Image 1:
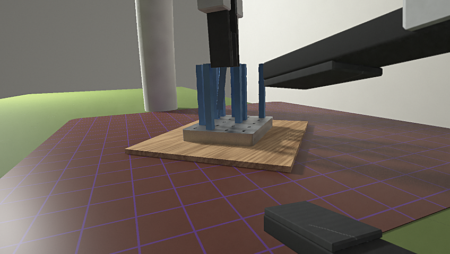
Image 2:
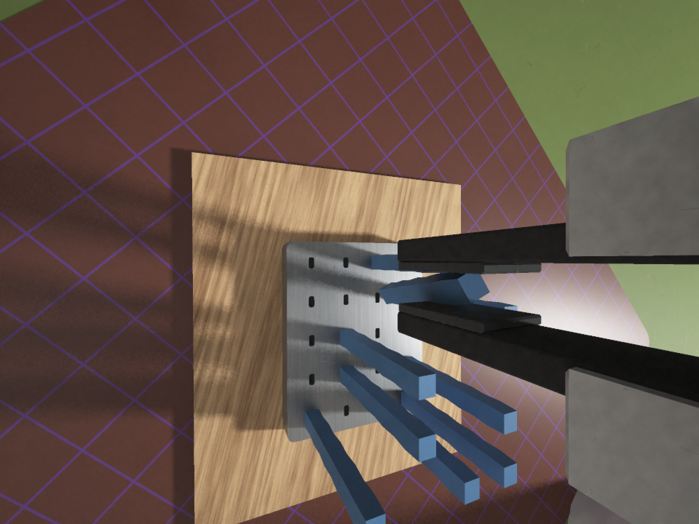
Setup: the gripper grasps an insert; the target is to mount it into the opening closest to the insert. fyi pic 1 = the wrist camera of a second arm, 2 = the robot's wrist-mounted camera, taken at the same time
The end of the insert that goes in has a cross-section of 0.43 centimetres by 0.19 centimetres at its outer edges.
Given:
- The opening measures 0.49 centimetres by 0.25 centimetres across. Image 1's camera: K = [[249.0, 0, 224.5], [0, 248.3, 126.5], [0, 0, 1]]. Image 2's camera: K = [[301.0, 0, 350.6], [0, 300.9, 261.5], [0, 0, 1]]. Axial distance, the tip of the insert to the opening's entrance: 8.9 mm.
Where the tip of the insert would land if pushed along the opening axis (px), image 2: (372, 292)
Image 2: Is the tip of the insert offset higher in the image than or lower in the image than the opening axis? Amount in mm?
2.1 mm higher
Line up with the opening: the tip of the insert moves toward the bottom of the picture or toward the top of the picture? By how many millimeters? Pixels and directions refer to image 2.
2.1 mm down
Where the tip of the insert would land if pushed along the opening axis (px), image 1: (218, 126)
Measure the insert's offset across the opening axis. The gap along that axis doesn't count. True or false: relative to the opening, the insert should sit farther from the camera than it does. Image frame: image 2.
True
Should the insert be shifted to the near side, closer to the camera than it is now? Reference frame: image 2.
No
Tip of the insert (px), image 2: (381, 293)
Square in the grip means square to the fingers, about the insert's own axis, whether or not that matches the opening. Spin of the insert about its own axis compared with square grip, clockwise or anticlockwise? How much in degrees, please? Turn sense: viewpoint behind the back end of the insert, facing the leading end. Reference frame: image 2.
Can't tell exactly from this view: somewhere between 15° anticlockwise and 45° anticlockwise. I'd look again from closer, or from another side.
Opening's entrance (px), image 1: (217, 125)
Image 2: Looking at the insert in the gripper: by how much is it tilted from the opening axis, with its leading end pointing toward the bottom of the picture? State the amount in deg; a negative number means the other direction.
5
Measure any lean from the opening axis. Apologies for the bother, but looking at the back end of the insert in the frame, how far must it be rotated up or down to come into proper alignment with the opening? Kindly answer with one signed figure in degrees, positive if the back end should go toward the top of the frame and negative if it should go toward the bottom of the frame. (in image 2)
-5°
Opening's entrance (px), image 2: (377, 297)
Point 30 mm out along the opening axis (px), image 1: (216, 94)
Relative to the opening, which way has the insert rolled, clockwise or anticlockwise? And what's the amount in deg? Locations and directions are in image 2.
Hard to tell from this view: probably between 1° anticlockwise and 31° anticlockwise. A closer look or another angle would help.
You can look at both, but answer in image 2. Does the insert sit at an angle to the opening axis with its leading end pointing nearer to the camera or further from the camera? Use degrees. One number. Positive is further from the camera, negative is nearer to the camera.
13
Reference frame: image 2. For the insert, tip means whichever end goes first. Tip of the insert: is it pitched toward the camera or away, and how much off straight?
Away, 13°
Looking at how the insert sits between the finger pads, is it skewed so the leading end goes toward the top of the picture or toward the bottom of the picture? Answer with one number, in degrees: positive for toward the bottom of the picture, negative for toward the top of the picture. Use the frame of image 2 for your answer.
8
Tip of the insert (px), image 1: (218, 117)
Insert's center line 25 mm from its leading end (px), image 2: (403, 292)
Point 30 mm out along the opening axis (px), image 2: (414, 306)
